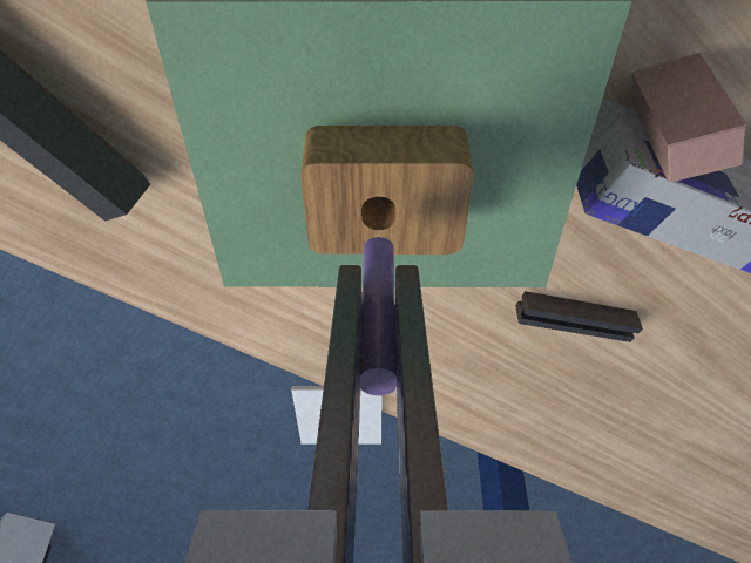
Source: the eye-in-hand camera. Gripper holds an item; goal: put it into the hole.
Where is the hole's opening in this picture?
(378, 213)

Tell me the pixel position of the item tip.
(378, 252)

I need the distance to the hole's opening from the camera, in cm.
15.9 cm

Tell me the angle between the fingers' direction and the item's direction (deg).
21°

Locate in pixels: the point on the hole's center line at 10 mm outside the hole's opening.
(378, 242)

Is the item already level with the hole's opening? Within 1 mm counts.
No

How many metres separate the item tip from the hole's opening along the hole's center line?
0.0139 m

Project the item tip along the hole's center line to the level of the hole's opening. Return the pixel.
(378, 211)

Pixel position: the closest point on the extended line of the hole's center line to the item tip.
(378, 254)

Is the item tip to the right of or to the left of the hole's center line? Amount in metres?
0.0000 m

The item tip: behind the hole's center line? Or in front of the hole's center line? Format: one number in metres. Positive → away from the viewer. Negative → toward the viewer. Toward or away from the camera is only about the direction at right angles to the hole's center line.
-0.0007
